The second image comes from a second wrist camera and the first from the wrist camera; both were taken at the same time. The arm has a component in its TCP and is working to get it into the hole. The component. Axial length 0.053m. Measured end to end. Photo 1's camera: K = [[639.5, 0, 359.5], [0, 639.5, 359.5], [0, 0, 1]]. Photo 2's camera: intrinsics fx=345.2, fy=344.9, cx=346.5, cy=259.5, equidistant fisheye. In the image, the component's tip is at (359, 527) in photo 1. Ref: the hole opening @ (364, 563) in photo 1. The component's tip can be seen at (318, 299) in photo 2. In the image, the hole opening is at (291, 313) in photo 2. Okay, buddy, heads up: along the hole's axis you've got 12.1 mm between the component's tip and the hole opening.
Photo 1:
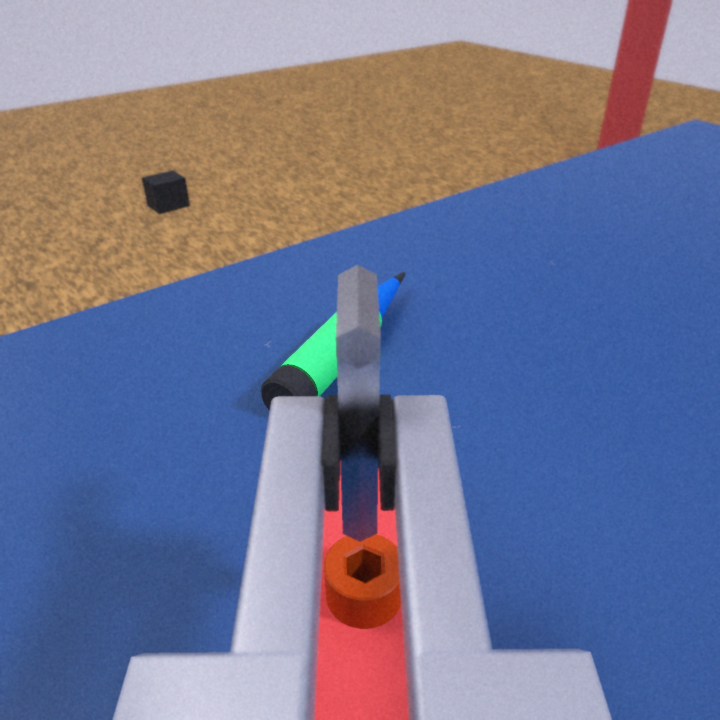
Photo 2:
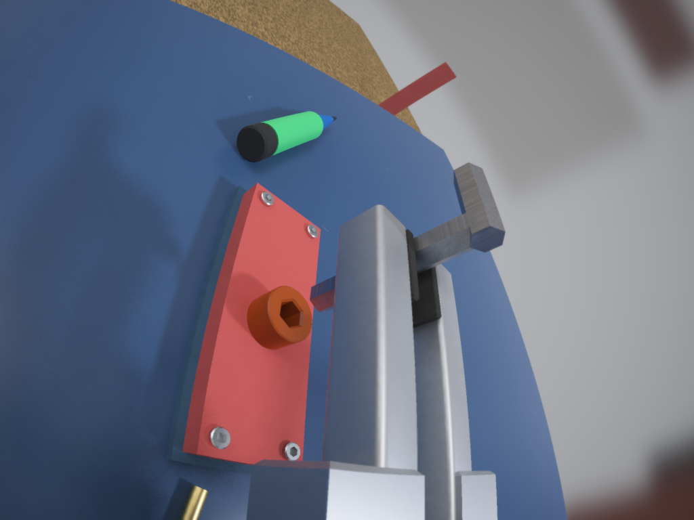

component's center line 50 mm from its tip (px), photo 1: (358, 326)
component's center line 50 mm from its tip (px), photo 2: (489, 222)
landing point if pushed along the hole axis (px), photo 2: (289, 311)
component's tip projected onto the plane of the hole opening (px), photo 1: (360, 563)
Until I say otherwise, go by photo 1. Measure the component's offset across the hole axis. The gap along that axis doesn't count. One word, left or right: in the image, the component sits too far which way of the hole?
left
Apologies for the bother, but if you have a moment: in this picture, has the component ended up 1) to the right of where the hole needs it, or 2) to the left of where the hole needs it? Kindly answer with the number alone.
2
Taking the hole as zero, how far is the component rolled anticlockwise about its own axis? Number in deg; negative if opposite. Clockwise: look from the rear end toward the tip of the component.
-2
